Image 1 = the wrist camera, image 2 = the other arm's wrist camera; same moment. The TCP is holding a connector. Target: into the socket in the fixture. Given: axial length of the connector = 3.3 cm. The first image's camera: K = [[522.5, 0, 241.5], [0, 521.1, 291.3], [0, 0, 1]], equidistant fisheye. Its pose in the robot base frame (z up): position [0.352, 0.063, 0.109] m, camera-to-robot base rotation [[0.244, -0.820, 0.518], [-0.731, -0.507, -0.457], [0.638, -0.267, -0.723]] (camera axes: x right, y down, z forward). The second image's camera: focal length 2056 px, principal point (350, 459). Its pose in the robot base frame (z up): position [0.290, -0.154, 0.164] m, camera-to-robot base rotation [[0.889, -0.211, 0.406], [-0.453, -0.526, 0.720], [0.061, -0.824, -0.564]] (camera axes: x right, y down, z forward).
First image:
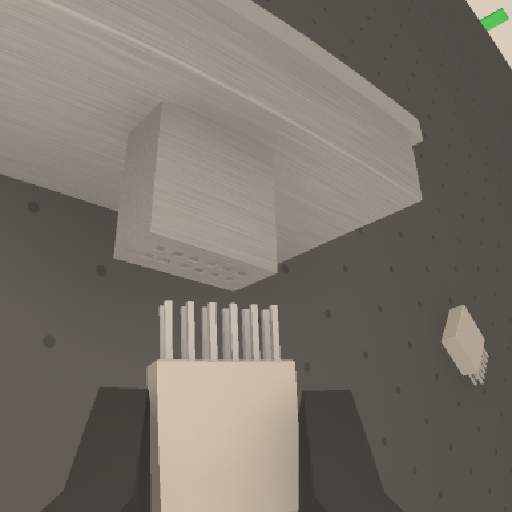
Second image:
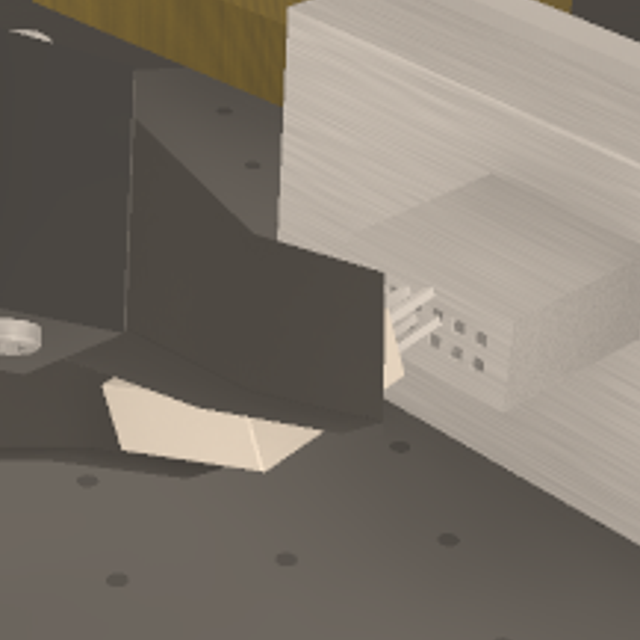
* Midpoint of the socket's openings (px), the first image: (197, 265)
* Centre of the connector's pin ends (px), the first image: (218, 306)
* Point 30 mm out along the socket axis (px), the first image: (193, 438)
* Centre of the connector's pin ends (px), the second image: (375, 301)
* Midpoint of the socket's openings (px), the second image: (424, 323)
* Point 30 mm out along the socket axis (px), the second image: (243, 411)
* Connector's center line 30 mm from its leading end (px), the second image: (200, 414)
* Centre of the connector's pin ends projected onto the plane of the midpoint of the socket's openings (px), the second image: (429, 276)
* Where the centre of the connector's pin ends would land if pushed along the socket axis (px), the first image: (219, 253)
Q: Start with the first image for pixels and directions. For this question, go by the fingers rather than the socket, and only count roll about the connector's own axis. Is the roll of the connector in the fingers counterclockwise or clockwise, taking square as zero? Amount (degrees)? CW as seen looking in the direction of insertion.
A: Clockwise, 18°
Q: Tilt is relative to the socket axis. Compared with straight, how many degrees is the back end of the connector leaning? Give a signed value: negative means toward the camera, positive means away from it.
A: +5°
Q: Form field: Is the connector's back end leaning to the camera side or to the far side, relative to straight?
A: The back end leans 5° to the far side.
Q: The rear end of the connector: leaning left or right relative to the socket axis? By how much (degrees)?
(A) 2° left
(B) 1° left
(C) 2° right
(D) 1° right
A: C
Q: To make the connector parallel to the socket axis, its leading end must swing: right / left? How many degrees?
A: Right, 2°
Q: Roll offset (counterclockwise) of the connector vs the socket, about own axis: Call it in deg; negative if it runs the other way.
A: +19
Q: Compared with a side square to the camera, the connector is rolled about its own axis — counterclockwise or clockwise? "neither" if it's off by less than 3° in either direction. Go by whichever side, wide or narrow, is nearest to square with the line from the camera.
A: Clockwise
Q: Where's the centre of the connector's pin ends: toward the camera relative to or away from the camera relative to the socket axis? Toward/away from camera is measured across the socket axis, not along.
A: Toward
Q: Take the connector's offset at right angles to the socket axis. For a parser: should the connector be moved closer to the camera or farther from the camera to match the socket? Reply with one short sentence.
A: It should be moved farther from the camera.
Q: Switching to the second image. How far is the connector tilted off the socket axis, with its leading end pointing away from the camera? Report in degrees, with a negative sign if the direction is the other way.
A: +2
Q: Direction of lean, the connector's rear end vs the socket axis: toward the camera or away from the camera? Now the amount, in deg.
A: Toward, 2°
